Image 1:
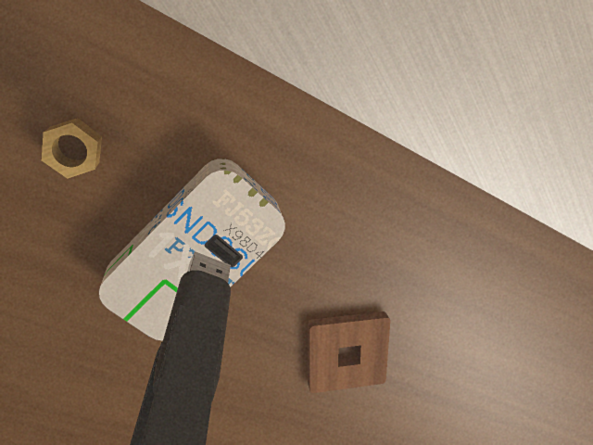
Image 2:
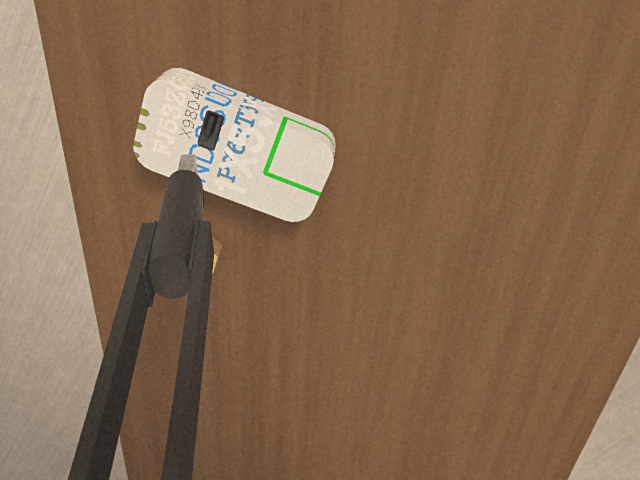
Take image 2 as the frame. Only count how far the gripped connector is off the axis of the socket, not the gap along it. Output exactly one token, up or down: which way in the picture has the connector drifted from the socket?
down
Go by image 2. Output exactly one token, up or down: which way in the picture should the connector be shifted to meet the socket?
up
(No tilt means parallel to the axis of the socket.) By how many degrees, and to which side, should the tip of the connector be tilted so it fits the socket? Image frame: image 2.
9° to the right
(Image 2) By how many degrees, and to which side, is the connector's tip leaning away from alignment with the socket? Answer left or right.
9 degrees, left
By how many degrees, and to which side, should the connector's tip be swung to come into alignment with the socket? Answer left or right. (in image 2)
9 degrees, right
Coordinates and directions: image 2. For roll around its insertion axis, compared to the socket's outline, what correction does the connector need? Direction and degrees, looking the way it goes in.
Clockwise 20°
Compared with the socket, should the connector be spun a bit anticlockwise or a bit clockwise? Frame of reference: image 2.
clockwise
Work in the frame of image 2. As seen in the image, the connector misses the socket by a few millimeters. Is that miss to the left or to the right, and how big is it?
To the left, 2.6 mm
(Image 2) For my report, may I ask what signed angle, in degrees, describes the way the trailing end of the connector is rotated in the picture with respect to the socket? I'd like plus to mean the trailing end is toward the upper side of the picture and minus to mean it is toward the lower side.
-5°
